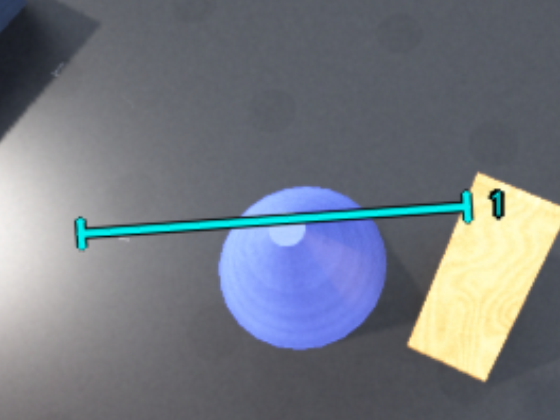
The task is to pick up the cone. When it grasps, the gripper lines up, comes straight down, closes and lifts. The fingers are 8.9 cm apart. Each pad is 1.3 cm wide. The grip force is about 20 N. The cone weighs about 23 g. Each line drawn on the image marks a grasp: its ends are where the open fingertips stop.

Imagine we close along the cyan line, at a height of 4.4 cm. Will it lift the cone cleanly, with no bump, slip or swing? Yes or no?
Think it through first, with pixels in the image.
Open fingertips: (81, 233) and (467, 206)
Way in: clear.
Between the pads: nothing. They close 1.1 cm short of it.
Answer: No
